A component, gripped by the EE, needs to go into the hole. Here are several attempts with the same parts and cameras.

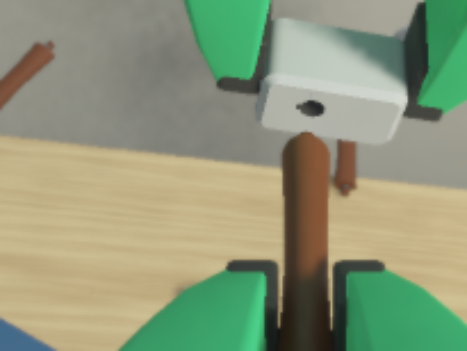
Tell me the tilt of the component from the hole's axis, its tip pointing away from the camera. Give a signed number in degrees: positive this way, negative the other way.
11
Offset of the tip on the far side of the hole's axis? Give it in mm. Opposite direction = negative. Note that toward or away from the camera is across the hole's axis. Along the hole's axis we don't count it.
1
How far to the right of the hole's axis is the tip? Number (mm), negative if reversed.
-1

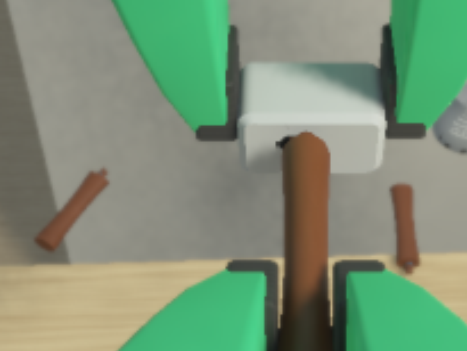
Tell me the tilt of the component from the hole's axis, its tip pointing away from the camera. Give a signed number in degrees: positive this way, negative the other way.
4
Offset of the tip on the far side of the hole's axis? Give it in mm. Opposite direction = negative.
-2
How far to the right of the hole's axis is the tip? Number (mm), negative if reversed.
3

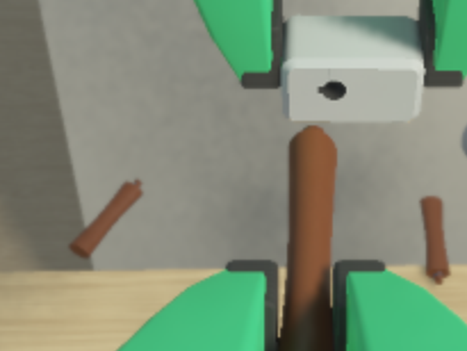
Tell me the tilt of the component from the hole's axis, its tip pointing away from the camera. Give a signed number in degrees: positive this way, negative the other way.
-2
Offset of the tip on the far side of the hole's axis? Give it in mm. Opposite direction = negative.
-1
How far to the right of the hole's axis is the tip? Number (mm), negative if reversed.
-4

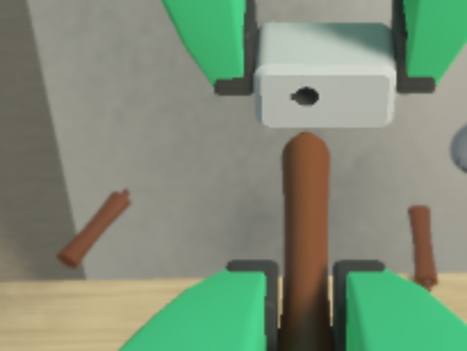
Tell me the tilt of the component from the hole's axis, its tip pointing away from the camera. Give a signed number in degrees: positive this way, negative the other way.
0
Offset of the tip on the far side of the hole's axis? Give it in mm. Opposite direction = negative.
0
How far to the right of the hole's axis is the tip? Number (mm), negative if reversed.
0

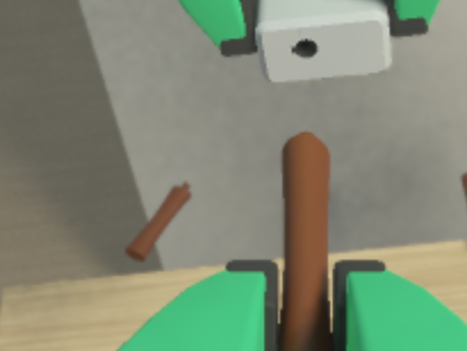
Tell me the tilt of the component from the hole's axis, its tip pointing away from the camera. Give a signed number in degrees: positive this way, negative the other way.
0
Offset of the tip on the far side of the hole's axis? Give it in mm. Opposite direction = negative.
0
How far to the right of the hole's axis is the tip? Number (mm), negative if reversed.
0

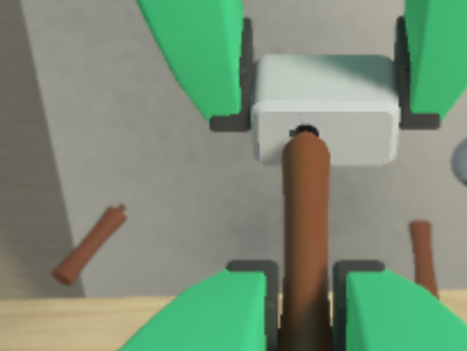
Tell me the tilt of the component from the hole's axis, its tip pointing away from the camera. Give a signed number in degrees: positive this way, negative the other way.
0
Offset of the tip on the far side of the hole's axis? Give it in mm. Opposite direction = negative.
0
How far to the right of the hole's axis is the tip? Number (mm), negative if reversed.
0

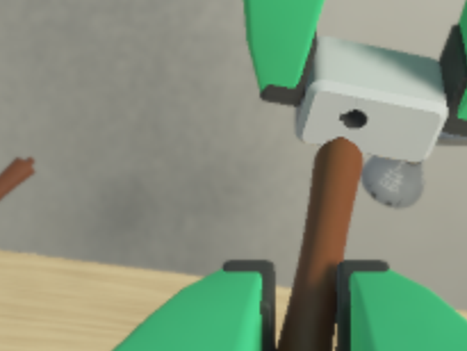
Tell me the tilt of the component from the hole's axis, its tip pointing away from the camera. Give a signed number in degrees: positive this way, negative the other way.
2
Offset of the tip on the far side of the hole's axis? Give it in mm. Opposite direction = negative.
1
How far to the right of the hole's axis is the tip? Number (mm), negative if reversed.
-3

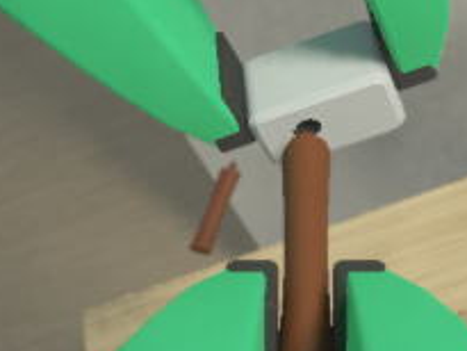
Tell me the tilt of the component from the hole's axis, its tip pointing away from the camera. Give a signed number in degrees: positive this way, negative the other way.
7
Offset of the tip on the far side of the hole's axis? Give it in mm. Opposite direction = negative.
1
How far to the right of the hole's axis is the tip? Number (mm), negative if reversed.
-1
